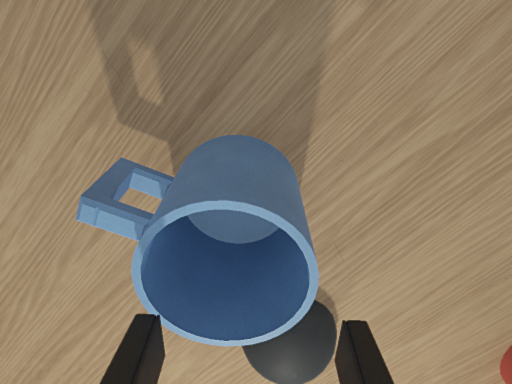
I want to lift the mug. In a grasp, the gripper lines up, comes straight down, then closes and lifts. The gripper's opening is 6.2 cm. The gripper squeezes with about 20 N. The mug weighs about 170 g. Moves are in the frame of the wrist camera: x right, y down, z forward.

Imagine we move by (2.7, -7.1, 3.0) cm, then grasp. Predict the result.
A finger hits the mug on the way in.
